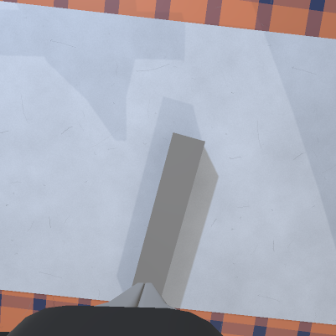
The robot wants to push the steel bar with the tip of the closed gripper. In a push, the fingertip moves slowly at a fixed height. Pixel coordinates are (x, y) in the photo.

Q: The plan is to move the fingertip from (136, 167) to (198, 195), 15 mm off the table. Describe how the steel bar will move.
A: It slides, and turns clockwise by about 25° (seen from above).

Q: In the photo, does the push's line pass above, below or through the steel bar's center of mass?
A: Above it

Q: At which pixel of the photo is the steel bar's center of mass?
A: (162, 231)

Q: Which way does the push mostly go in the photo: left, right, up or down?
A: right
